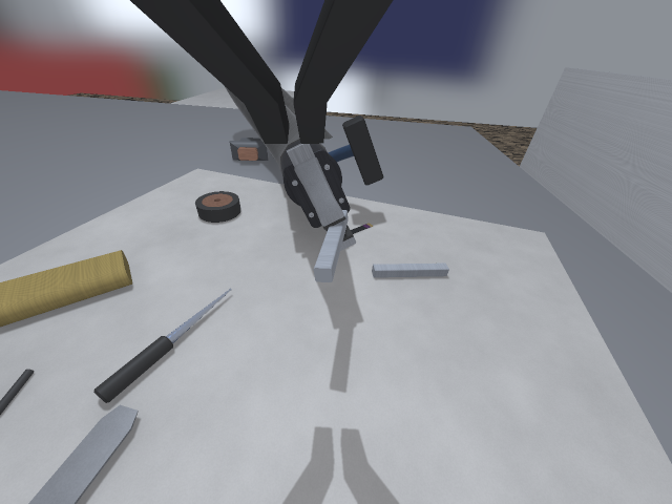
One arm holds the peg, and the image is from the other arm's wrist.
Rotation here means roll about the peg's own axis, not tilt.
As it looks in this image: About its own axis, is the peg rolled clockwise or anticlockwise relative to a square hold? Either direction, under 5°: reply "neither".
clockwise
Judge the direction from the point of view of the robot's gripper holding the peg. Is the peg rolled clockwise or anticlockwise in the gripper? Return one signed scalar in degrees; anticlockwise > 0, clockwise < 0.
17.6
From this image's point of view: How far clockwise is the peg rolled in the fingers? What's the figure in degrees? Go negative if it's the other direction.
17.6
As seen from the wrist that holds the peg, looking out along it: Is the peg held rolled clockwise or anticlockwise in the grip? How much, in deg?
anticlockwise, 17.6°
